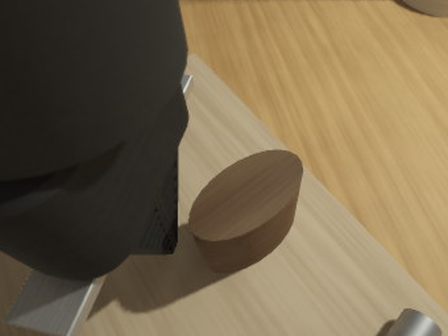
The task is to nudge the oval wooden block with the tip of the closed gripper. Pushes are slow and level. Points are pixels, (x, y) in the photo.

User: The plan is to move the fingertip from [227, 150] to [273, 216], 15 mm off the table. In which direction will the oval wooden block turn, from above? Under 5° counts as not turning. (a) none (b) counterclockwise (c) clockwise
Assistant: c
